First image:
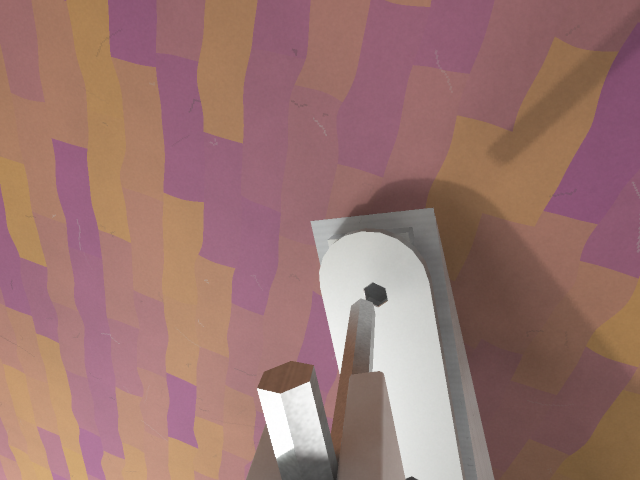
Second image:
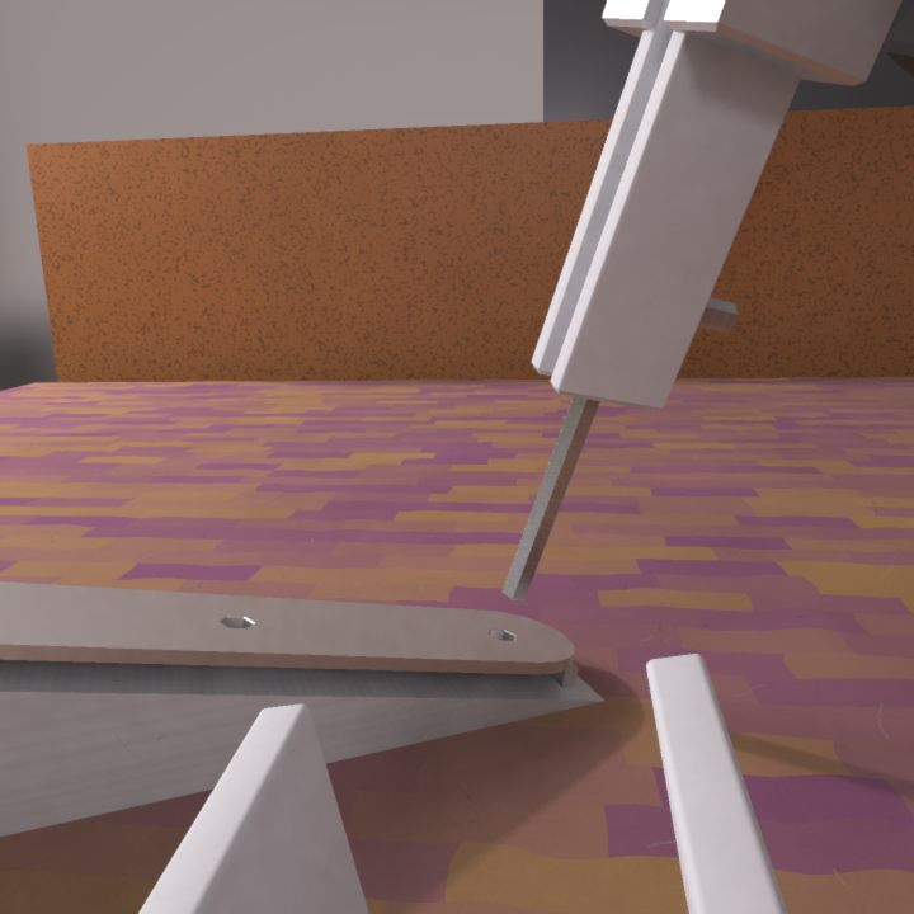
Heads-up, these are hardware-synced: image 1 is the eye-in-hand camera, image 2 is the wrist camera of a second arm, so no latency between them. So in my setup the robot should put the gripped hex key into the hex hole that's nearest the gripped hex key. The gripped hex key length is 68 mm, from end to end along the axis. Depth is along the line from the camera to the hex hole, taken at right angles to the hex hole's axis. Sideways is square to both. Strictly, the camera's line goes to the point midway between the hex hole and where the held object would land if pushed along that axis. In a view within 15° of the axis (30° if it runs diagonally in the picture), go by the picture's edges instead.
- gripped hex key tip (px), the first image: [363, 309]
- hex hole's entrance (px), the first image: [375, 294]
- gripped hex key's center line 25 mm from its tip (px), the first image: [357, 368]
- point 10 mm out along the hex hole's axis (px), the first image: [362, 313]
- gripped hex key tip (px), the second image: [513, 593]
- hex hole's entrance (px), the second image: [502, 634]
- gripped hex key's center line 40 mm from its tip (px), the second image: [577, 422]
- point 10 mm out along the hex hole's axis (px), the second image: [511, 589]
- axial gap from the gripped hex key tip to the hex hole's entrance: 9.2 mm
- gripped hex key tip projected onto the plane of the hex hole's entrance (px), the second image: [505, 635]
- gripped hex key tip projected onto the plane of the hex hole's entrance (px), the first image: [375, 292]
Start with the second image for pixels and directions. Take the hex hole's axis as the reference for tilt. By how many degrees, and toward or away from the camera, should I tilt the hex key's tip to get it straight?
14 degrees, toward the camera.
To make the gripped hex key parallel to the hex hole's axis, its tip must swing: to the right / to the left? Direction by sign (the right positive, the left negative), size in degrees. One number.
7
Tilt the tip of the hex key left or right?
Right
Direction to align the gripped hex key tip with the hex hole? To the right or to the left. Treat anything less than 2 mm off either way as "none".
none
